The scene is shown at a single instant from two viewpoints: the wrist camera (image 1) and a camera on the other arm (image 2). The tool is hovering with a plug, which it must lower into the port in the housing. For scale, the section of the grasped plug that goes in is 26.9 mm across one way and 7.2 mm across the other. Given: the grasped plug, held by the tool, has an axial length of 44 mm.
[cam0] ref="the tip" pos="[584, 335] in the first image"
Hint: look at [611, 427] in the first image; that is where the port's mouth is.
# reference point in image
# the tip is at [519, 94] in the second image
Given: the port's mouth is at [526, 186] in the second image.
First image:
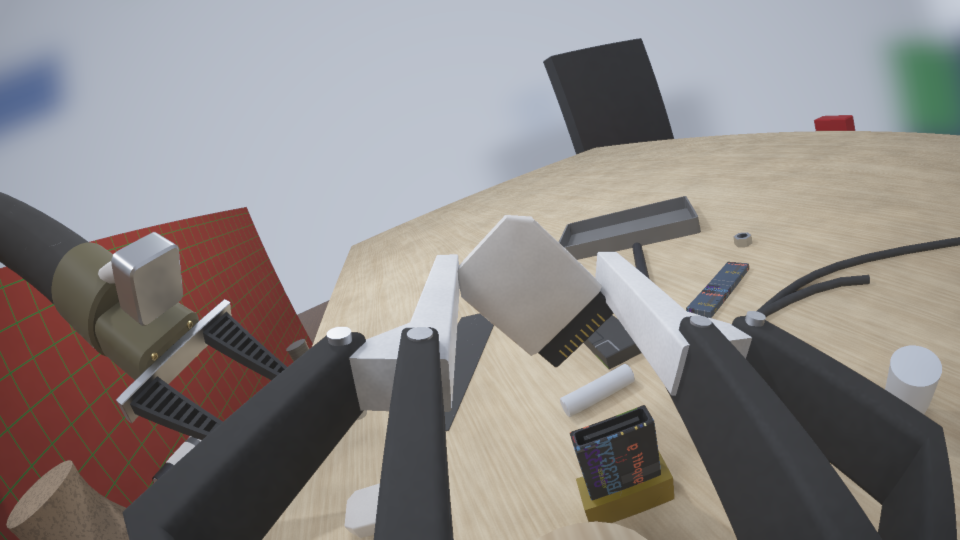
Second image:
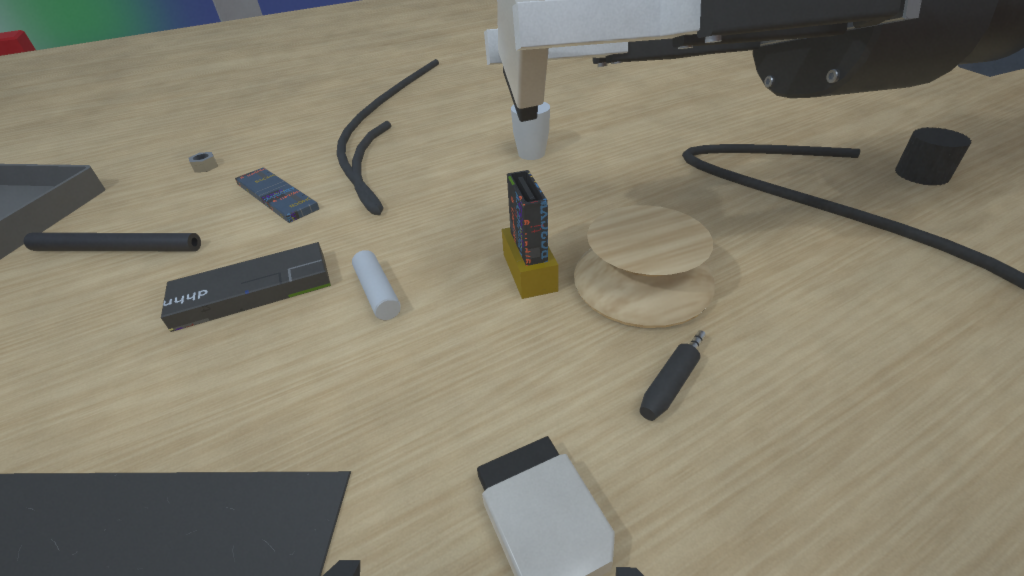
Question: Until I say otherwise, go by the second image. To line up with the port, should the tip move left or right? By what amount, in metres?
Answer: Right, 0.0011 m
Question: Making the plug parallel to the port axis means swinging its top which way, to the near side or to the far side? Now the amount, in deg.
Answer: Far side, 28°
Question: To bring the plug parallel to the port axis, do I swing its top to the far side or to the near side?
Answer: Far side
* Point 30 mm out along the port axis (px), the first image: [595, 364]
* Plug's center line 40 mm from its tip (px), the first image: [491, 251]
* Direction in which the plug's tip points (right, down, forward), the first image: [0.74, 0.65, 0.15]
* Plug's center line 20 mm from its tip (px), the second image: [521, 53]
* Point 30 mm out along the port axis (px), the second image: [523, 120]
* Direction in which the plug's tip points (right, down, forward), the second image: [-0.01, 0.38, 0.93]
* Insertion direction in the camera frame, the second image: [0.05, 0.76, 0.64]
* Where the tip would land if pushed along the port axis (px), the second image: [523, 187]
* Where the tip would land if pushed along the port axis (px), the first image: [608, 425]
